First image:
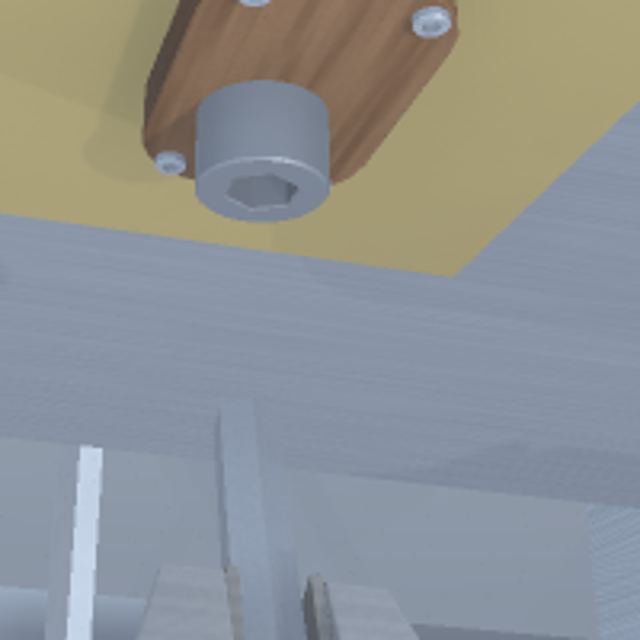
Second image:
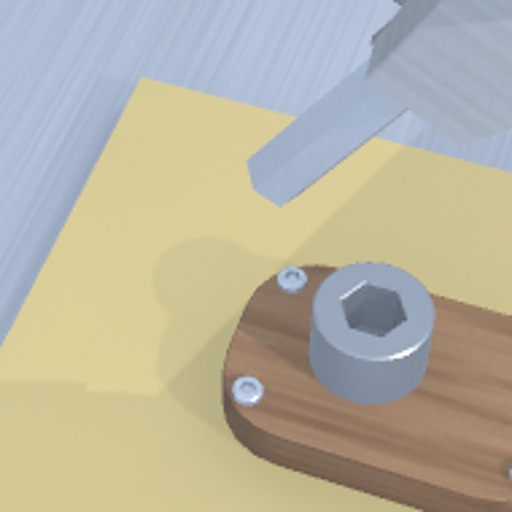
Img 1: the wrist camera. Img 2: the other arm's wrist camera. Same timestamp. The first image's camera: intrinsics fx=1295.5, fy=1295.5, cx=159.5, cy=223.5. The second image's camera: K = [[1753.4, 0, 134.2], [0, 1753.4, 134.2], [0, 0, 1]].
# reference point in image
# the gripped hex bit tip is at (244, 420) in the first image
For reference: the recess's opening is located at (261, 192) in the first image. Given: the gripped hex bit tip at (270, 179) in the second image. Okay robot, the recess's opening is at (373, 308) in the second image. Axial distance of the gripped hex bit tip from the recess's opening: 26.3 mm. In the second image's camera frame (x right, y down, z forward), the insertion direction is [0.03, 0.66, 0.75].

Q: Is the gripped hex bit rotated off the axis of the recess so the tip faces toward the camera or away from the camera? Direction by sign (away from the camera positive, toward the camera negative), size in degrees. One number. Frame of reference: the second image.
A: 2.5
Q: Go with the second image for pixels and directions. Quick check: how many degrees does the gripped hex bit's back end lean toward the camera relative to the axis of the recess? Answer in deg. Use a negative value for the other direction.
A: 2.5
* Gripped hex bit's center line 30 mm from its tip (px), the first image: (260, 581)
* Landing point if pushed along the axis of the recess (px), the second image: (265, 292)
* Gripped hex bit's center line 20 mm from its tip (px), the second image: (358, 109)
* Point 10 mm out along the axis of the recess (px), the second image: (378, 267)
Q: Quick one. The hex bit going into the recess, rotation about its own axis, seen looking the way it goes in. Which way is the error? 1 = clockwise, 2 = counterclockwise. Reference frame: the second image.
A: 2
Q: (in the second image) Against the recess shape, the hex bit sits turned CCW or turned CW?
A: CCW
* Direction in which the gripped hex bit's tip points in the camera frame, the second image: [-0.52, 0.48, 0.71]
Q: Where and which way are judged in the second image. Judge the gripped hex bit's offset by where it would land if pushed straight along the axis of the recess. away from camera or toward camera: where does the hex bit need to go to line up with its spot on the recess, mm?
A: toward camera, 1.0 mm
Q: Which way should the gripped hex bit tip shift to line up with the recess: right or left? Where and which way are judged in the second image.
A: Right
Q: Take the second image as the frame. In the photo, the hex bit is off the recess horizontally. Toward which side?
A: The left side
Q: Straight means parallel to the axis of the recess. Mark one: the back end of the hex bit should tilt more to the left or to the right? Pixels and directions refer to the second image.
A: left
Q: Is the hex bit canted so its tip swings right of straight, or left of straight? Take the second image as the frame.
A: Left
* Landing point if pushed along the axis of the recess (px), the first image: (247, 246)
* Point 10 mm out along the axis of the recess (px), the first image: (261, 260)
